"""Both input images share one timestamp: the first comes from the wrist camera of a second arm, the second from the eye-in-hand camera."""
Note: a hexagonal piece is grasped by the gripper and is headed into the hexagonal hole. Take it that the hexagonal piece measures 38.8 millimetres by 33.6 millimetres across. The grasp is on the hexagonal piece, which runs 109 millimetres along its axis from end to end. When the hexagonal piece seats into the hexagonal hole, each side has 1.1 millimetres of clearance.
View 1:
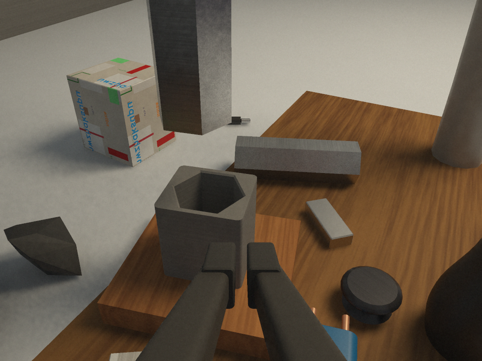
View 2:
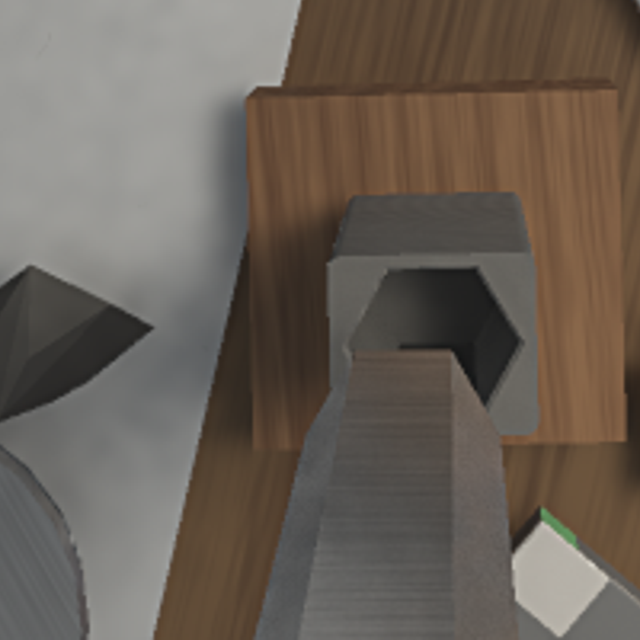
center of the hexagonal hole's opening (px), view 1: (208, 190)
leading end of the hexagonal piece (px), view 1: (194, 117)
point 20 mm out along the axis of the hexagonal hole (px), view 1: (206, 160)
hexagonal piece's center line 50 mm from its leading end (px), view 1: (188, 13)
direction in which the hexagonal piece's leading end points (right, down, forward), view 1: [-0.01, 0.83, 0.56]
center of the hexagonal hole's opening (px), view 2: (433, 345)
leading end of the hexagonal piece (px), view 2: (403, 435)
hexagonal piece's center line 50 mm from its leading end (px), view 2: (390, 587)
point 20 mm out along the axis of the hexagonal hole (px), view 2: (432, 382)
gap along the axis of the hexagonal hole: 44.4 mm
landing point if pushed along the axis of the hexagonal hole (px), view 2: (410, 345)
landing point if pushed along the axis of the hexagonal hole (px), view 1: (199, 188)

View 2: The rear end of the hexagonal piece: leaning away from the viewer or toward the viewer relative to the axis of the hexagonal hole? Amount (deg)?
0°

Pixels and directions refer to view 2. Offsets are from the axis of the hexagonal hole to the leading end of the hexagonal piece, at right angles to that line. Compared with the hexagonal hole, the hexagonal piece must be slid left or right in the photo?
Right

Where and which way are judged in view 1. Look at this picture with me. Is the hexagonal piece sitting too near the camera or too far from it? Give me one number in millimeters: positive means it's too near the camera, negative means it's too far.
-2.0 mm

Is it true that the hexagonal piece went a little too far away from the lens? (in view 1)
Yes
